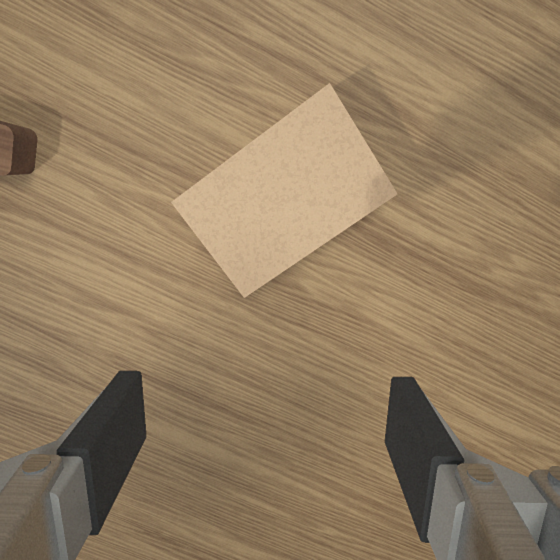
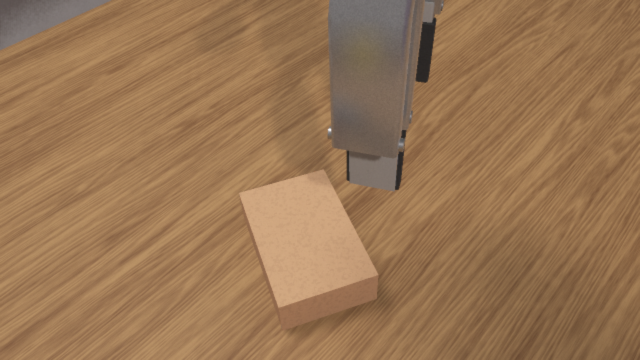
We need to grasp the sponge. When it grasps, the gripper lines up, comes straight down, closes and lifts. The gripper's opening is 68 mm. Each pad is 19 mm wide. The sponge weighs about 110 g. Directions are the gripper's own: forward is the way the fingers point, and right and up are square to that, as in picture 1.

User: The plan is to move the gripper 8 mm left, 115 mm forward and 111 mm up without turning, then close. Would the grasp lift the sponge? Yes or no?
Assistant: No

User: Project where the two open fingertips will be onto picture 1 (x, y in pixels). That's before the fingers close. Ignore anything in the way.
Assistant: [190, 62] and [333, 65]

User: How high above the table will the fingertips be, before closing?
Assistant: 11 mm
